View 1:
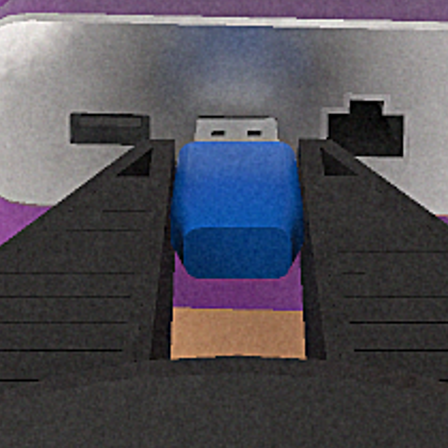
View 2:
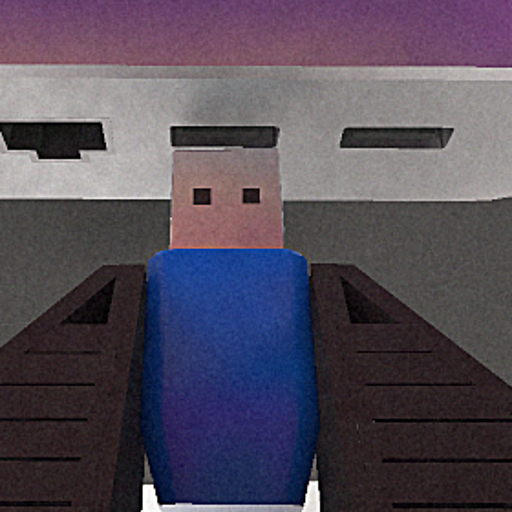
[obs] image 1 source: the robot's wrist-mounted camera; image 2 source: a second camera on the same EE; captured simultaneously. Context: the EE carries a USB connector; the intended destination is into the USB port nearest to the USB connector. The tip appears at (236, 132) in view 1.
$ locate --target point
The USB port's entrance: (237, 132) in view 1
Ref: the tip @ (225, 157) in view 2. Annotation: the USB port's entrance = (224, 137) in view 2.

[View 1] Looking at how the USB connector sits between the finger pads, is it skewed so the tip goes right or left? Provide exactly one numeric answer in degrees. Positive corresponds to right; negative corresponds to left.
0
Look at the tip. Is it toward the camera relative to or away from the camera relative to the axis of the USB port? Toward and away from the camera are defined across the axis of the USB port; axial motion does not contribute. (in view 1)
toward
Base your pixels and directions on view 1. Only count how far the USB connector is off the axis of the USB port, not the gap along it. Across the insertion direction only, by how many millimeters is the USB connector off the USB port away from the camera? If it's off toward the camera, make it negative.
-1.0 mm
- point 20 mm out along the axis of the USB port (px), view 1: (238, 195)
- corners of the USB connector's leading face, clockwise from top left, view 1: (196, 118), (275, 117), (275, 146), (197, 146)
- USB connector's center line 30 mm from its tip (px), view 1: (237, 237)
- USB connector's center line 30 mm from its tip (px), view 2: (230, 463)
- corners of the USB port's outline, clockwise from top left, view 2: (169, 125), (280, 126), (276, 147), (170, 147)
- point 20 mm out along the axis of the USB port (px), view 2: (226, 318)
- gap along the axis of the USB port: 2.1 mm
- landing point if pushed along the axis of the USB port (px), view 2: (225, 141)
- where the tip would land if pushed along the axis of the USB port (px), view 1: (236, 126)
